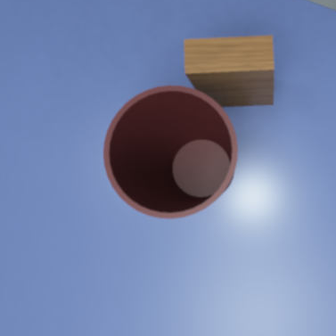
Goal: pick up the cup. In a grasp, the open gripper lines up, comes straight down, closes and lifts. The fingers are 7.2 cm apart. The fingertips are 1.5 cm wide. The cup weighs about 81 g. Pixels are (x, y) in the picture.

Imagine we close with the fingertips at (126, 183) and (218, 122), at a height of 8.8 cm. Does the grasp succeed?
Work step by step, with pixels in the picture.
Way in: a finger hits the cup at (119, 192).
Answer: No.
